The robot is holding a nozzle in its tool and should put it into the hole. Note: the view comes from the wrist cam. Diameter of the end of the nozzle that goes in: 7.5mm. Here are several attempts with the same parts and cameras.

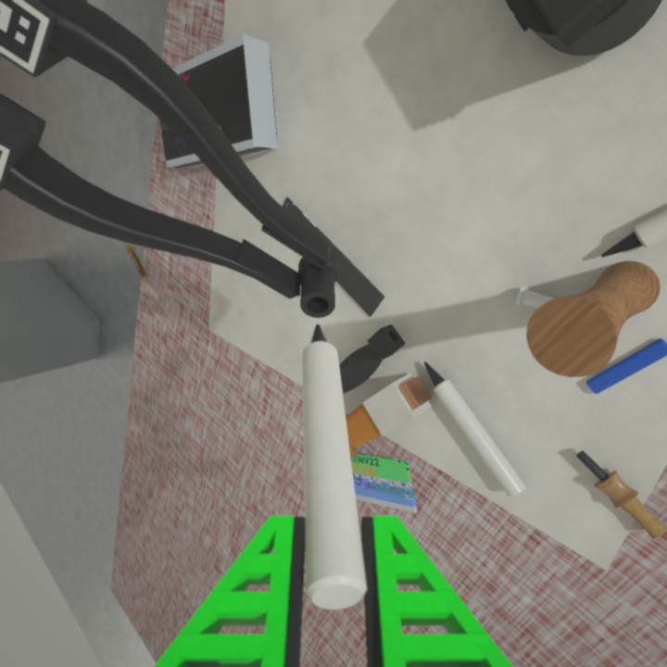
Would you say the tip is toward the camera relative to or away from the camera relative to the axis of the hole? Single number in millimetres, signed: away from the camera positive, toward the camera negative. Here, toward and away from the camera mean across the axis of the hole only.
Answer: -4

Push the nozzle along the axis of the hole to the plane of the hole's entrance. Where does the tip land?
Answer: (318, 297)

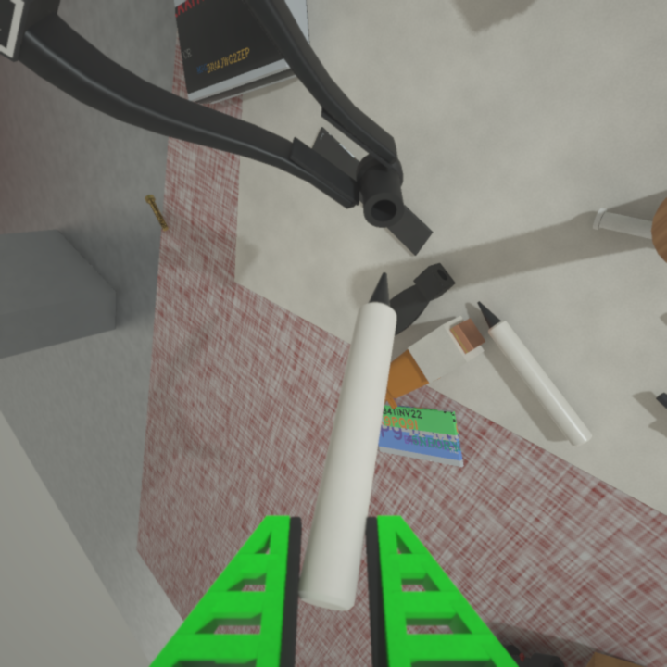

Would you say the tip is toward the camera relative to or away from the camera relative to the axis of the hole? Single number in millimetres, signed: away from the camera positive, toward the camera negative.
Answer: 9

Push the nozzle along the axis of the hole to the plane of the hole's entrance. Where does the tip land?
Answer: (380, 235)

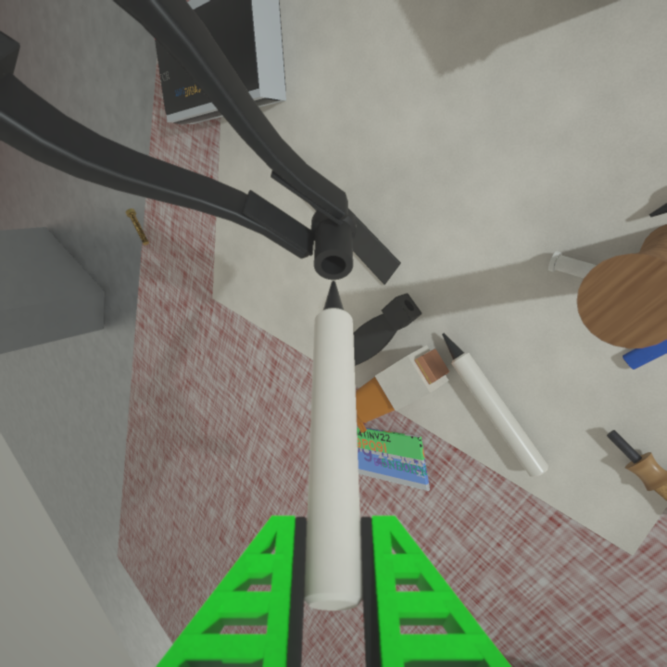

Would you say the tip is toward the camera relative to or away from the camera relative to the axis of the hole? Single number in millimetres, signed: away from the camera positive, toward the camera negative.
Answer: 0

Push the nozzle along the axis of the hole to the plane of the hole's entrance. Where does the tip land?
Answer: (333, 265)

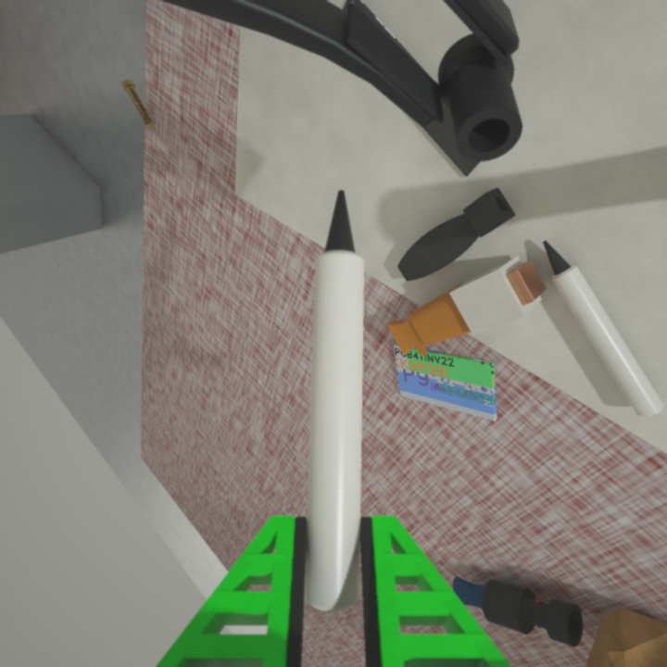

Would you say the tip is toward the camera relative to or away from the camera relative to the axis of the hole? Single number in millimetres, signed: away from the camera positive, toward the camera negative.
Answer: 8

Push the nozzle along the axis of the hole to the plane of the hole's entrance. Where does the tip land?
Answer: (341, 190)
